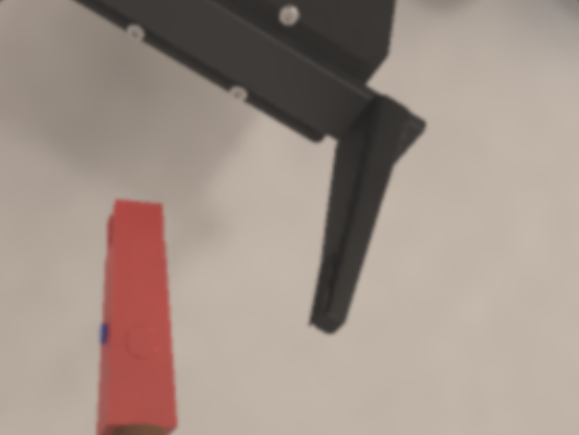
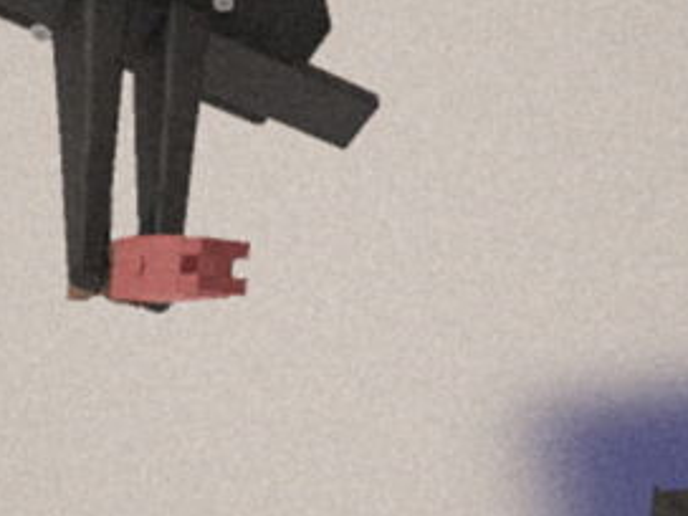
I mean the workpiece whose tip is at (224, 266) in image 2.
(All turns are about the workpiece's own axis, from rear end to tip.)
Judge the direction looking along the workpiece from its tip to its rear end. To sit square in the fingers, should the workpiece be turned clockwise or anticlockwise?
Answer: Clockwise
